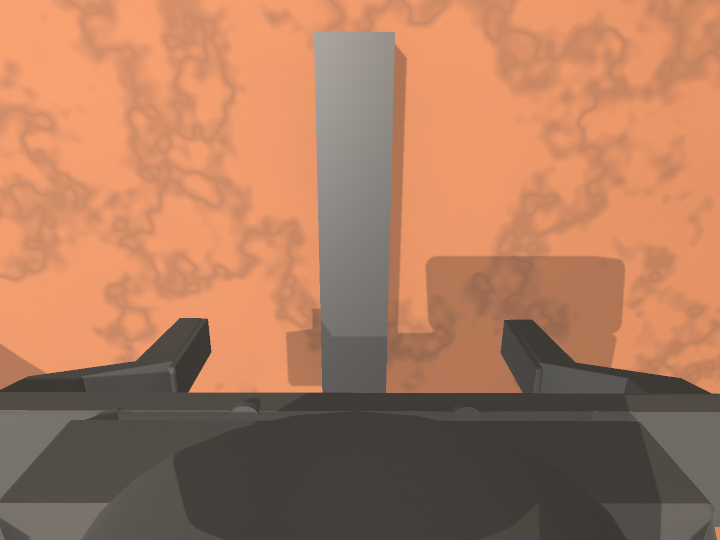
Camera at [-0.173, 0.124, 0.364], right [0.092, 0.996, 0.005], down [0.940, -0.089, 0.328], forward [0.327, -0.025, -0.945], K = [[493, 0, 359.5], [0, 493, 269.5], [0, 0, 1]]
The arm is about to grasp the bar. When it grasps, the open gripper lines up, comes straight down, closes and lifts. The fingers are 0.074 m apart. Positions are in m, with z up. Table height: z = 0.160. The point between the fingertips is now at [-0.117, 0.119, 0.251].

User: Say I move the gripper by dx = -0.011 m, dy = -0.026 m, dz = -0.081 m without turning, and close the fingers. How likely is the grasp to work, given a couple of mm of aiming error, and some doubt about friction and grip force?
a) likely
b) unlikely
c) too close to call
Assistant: b

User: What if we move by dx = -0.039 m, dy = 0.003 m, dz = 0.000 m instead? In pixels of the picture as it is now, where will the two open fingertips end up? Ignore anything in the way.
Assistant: [187, 178] and [513, 180]

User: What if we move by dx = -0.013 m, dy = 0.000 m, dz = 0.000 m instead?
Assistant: [199, 287] and [502, 288]

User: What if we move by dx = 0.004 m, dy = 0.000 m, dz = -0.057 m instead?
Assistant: [256, 273] and [458, 274]

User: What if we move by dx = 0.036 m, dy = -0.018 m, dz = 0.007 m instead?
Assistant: [160, 475] and [440, 475]

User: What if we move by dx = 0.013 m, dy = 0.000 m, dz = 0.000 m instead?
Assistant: [219, 378] and [501, 379]

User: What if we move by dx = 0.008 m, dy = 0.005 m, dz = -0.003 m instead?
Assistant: [238, 354] and [517, 355]

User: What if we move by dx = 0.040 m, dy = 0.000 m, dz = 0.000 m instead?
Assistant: [237, 462] and [501, 463]

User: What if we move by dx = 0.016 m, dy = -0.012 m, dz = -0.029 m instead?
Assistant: [207, 341] and [439, 342]
